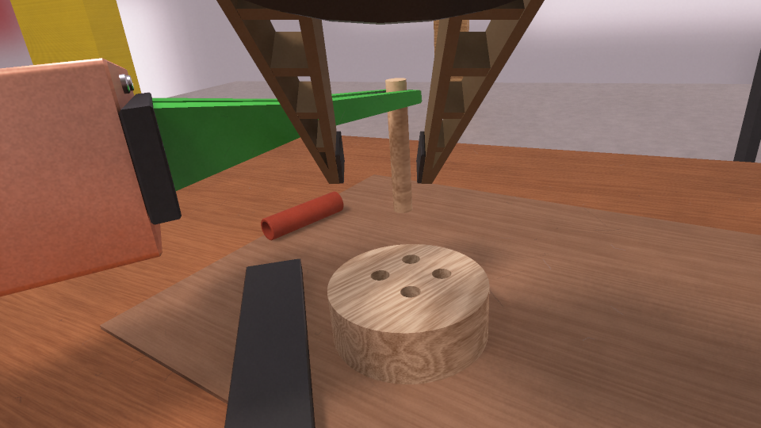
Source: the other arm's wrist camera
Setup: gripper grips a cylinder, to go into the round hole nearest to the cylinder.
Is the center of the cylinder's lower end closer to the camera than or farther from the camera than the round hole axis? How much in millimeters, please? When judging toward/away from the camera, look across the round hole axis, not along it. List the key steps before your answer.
Tip at x=403, y=209, round hole at x=410, y=259
Gap along the axis ≈ 24.2 mm
Pushed straight in, it lands at x=406, y=260
Its miss has a component of 1.1 px closer to the camera
Scale that way ≈ 1.15 px/mm
Offset = 1.1 / 1.15 = 1.0 mm
Answer: 1.0 mm closer
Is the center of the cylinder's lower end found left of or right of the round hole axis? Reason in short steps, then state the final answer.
Tip at x=403, y=209, round hole at x=410, y=259
Gap along the axis ≈ 24.2 mm
Pushed straight in, it lands at x=406, y=260
Its miss has a component of 5.0 px left
Scale that way ≈ 2.31 px/mm
Offset = 5.0 / 2.31 = 2.2 mm
Answer: left
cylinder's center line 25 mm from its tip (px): x=399, y=150
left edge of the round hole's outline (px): x=401, y=259
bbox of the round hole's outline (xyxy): [401, 254, 419, 263]
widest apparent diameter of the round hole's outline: 18 px
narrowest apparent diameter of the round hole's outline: 9 px
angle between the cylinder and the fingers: 90°
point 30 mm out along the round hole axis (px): x=407, y=195
